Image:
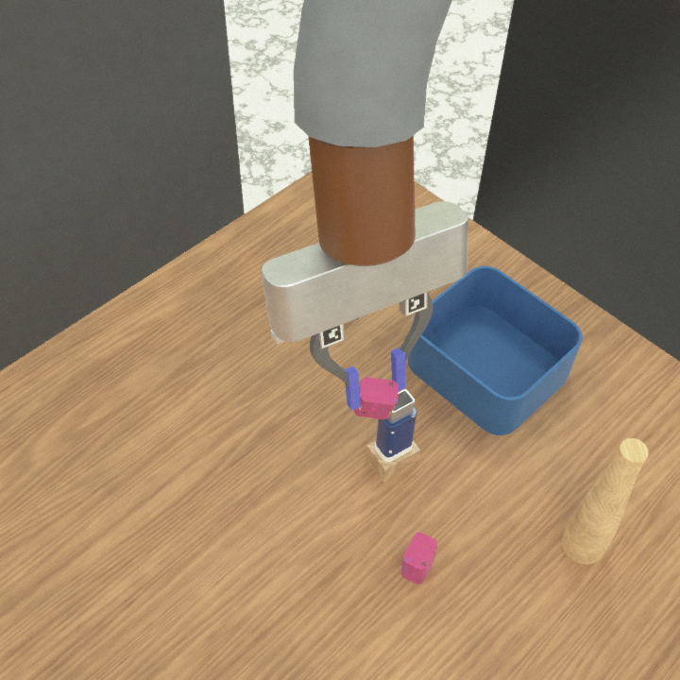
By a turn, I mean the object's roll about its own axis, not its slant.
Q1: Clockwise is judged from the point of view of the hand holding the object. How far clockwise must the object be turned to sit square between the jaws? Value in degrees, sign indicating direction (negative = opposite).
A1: -31
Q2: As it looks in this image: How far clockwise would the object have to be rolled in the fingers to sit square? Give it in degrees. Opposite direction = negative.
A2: -31
